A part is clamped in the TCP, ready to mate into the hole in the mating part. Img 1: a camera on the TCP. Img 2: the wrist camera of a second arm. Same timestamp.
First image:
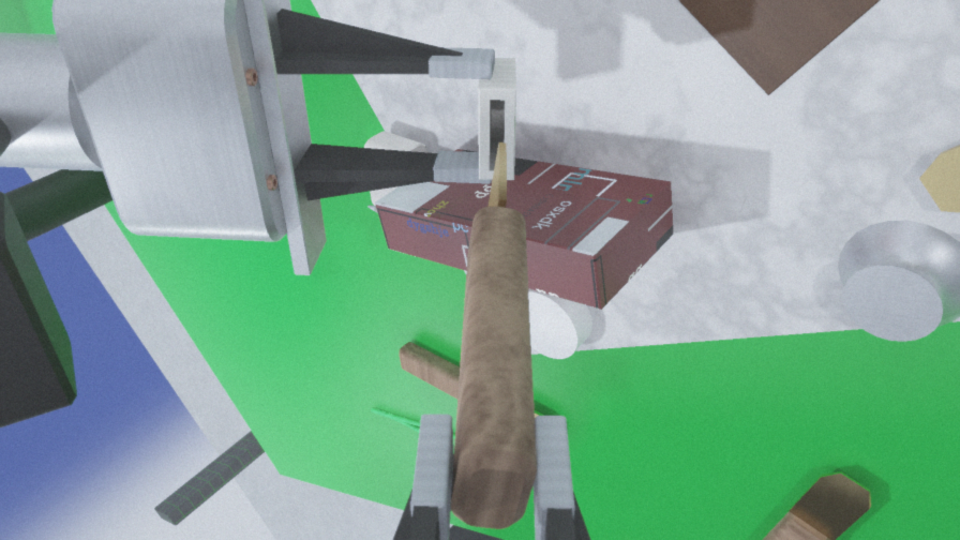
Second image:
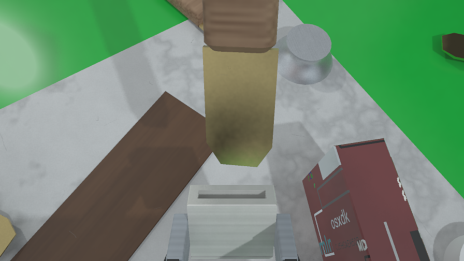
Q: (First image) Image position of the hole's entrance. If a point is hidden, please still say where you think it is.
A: (496, 136)
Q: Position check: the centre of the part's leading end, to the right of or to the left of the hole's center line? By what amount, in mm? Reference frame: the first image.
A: 0 mm
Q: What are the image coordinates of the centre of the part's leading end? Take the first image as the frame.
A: (497, 162)
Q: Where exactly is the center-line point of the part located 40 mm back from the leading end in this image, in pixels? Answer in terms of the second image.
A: (240, 39)
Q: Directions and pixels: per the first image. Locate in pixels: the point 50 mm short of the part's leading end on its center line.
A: (495, 265)
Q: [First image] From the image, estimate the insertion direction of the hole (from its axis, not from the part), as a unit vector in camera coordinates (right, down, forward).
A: [0.03, -0.59, 0.81]
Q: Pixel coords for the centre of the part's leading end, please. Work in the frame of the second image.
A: (239, 164)
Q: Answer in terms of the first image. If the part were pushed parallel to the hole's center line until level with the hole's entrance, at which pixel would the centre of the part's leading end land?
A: (497, 143)
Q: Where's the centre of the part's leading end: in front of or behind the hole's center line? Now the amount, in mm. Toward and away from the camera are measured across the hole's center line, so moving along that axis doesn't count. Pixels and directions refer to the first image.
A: behind, 2 mm
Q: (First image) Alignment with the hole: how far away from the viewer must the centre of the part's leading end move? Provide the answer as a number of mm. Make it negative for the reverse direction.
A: -2
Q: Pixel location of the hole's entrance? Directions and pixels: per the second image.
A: (232, 194)
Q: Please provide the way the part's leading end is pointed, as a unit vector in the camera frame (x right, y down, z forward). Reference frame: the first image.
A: [0.03, -0.59, 0.81]
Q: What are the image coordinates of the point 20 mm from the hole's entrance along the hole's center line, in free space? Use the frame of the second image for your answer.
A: (232, 143)
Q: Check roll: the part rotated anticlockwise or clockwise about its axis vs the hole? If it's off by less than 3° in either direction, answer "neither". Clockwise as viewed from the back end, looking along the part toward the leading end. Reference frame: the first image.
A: clockwise
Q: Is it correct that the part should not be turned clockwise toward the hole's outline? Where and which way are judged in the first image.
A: Yes
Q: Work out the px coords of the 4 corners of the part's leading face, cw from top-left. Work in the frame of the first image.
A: (498, 143), (502, 144), (495, 180), (492, 180)
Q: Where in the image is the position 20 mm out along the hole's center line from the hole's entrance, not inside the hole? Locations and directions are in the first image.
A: (496, 168)
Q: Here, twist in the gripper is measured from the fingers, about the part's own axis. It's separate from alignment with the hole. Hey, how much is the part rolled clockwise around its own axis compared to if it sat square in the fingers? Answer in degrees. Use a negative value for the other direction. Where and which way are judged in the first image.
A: 8.4
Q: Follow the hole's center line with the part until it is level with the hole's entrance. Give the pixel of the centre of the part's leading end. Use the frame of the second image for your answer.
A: (238, 194)
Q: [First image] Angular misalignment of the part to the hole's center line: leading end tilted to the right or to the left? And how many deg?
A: 0.0°
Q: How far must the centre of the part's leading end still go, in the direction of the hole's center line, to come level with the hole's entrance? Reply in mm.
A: 12 mm
